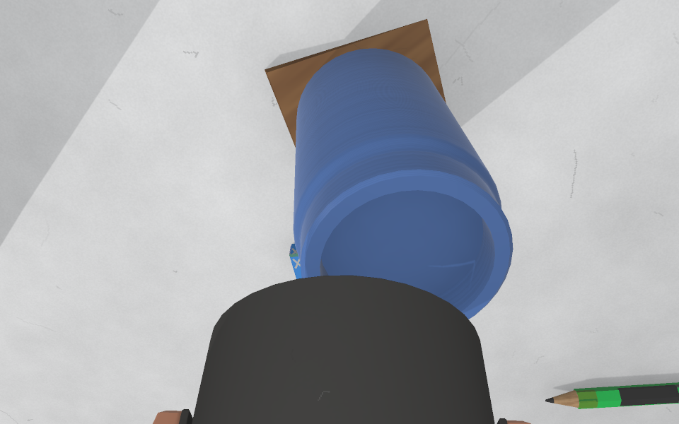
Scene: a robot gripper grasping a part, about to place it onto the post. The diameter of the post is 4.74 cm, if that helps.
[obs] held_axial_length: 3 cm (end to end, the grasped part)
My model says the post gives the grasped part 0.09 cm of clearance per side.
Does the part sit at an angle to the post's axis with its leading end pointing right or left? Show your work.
Leading end at (344, 356)
10 mm back along its center line: (343, 404)
If it were straight, that would be at (348, 397)
The difference has a component of 6.4 px left
At about 5.39 px/mm, that's 6.4 / 5.39 = 1.2 mm
Its tail end leans asin(1.2 / 10) = 7° that way, so its leading end points right
Answer: right

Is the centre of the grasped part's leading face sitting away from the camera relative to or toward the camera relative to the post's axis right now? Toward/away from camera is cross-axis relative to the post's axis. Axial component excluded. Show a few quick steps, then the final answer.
Leading end at (344, 356), post at (407, 266)
Gap along the axis ≈ 18.1 mm
Pushed straight on, it lands at (339, 297)
Its miss has a component of 19.3 px away from the camera
Scale that way ≈ 3.47 px/mm
Offset = 19.3 / 3.47 = 5.6 mm
Answer: away

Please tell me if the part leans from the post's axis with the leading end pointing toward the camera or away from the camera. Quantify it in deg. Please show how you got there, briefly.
If it were straight, the part would be seen about 47° from end-on
It's seen about 60° from end-on
Its tail end leans 60 - 47 = 13° away from the camera, so its leading end points toward the camera
Answer: toward, 13°

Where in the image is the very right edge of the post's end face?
(509, 249)

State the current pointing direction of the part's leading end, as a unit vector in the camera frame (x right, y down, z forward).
[0.03, -0.71, 0.70]

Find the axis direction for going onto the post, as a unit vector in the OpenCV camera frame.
[-0.06, -0.52, 0.85]
